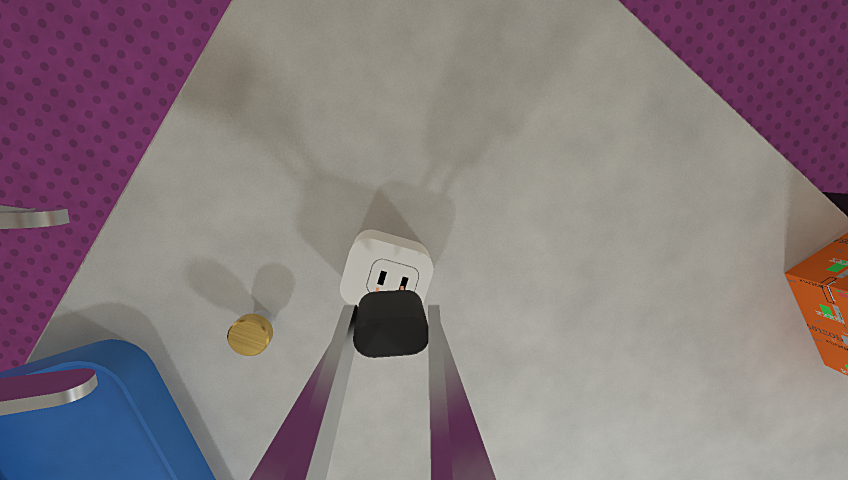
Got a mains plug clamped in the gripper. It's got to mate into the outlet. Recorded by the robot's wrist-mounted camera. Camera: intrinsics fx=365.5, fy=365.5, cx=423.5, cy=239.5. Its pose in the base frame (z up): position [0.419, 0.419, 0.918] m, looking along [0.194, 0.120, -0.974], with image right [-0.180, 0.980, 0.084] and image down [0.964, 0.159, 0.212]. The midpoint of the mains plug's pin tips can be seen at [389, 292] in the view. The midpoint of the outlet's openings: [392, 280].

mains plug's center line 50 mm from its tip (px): [391, 337]
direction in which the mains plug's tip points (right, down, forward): [-0.11, -0.21, 0.97]
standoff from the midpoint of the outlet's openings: 16 mm
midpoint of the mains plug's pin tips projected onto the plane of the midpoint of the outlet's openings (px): [390, 282]
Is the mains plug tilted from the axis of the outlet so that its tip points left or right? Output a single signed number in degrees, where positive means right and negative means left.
-1
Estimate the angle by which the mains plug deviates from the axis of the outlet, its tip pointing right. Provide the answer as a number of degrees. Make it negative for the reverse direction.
-1
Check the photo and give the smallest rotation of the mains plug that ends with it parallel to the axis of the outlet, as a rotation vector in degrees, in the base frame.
[1, 0, 0]
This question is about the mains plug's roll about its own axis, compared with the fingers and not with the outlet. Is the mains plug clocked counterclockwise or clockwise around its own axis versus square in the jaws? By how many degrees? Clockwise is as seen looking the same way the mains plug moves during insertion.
counterclockwise, 1 degree
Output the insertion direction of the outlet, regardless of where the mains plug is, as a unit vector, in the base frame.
[0.00, 0.00, -1.00]
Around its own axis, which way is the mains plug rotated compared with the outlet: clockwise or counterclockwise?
counterclockwise
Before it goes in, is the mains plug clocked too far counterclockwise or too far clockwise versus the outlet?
counterclockwise
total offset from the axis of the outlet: 2 mm
